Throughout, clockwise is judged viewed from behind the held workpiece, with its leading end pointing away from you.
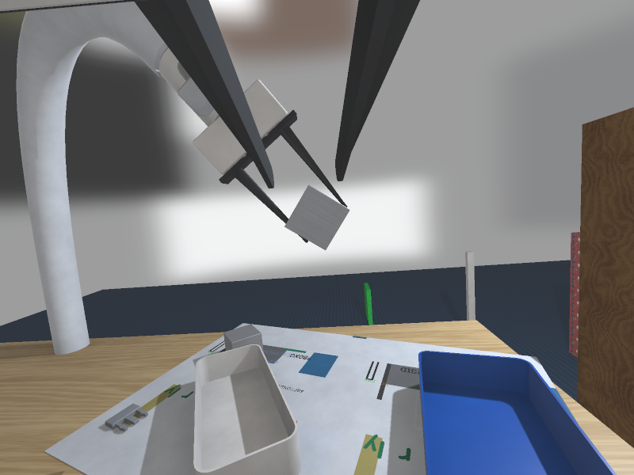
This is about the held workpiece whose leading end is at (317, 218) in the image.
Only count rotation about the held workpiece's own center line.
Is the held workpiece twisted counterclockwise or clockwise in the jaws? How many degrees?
clockwise, 17.8 deg
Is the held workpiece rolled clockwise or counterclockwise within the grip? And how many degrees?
clockwise, 17.8 deg
